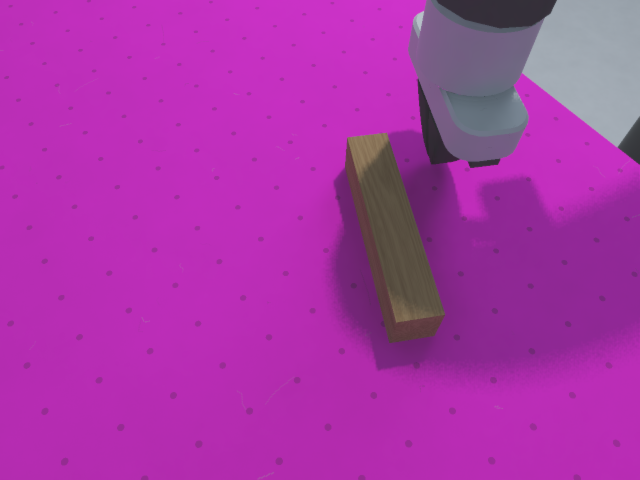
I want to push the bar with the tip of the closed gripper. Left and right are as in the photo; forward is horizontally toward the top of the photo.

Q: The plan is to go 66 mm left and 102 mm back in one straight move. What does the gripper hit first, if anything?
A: The bar
